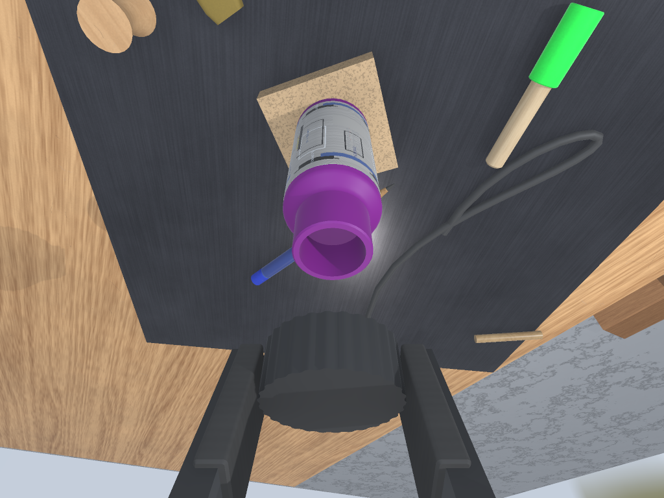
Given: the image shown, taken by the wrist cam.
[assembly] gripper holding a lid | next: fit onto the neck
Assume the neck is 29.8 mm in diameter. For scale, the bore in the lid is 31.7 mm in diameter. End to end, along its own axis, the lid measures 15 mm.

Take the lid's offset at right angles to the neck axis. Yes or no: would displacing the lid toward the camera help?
No
